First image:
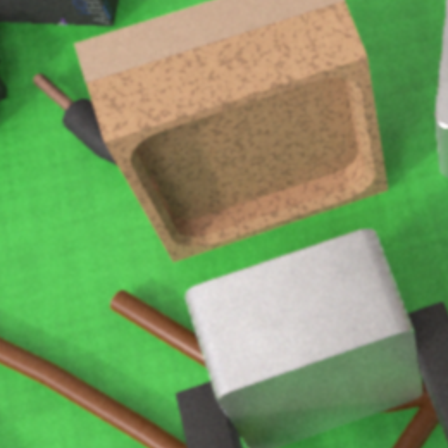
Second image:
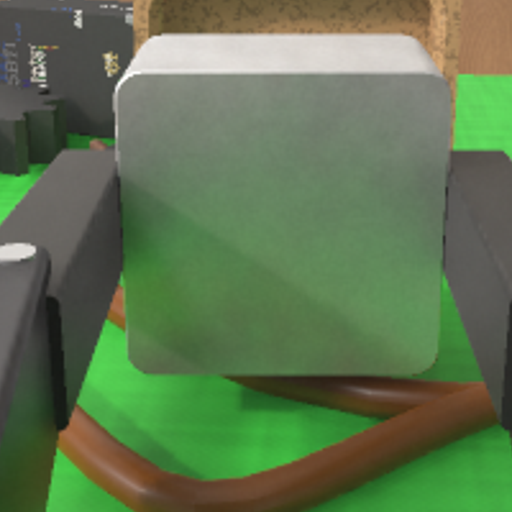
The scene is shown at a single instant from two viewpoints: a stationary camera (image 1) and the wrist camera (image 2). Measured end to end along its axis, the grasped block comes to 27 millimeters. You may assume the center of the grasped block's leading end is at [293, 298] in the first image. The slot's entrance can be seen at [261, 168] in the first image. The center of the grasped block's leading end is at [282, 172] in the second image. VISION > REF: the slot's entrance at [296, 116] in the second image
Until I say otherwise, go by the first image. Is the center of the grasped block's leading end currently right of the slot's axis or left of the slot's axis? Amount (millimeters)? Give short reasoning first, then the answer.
Leading end at [293, 298], slot at [261, 168]
Gap along the axis ≈ 37.4 mm
Pushed straight in, it lands at [249, 171]
Its miss has a component of 11.9 px left
Scale that way ≈ 3.97 px/mm
Offset = 11.9 / 3.97 = 3.0 mm
Final answer: 3.0 mm left
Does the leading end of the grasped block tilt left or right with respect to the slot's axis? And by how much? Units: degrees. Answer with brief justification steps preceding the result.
Leading end at [293, 298]
20 mm back along its center line: [319, 370]
If it were straight, that would be at [319, 371]
The difference has a component of 0.1 px right
At about 4.25 px/mm, that's 0.1 / 4.25 = 0.0 mm
Its back end leans asin(0.0 / 20) = 0° that way
Final answer: 0°
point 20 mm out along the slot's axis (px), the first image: [284, 235]
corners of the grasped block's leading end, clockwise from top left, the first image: [180, 289], [374, 224], [390, 305], [223, 363]
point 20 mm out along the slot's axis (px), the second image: [298, 145]
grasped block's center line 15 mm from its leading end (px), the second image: [282, 203]
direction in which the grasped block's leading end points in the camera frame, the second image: [0.00, -0.32, 0.95]
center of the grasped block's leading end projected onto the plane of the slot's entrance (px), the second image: [281, 114]
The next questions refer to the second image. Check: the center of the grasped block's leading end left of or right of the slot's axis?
left
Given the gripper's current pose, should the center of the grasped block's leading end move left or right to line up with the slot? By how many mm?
3.0 mm right
